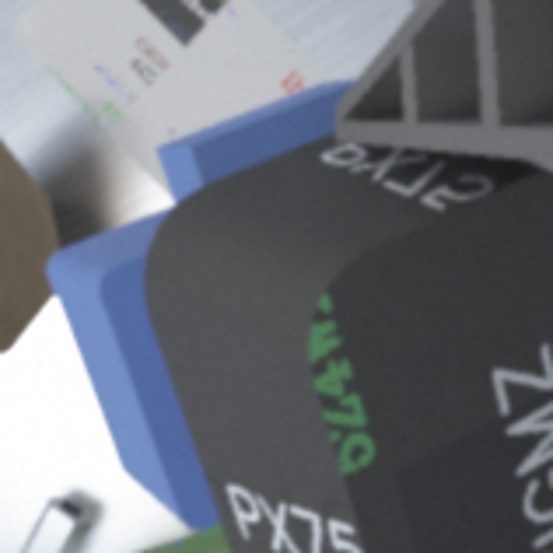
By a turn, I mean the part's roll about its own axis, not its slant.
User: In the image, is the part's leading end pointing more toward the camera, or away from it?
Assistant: Away
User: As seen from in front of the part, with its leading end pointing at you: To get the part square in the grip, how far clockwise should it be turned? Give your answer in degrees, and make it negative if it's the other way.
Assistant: -16
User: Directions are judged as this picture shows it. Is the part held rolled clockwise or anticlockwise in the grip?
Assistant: Anticlockwise
